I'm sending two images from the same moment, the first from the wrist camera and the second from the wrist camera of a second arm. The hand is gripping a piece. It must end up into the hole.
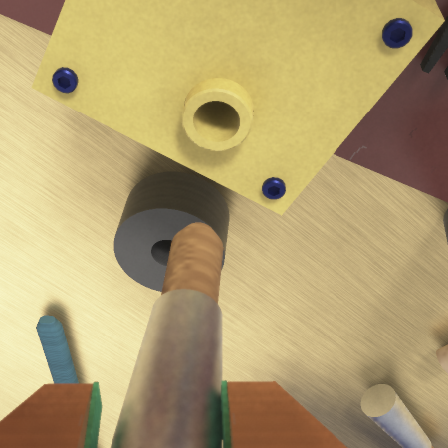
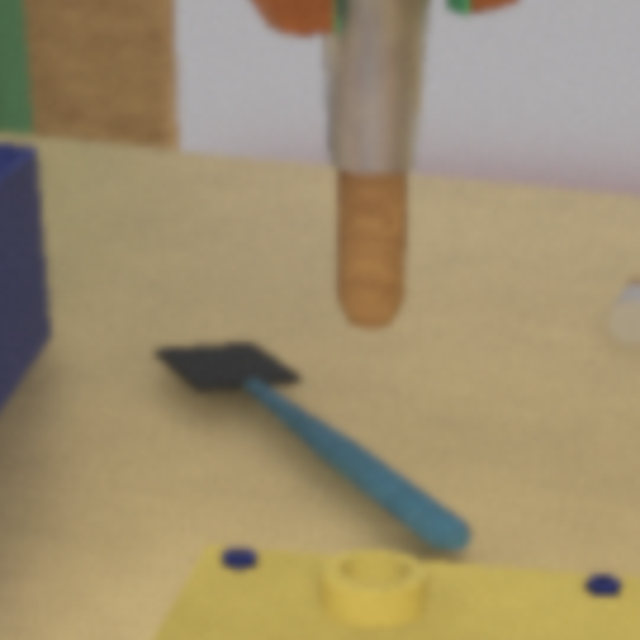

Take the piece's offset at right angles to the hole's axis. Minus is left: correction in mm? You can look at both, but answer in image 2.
1.3 mm
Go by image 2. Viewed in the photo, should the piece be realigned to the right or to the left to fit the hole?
Right
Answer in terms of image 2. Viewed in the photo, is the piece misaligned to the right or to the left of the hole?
Left
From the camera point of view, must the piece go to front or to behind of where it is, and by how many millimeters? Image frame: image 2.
To front, 3.3 mm
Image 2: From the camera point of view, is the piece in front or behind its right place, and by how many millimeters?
Behind, 3.3 mm
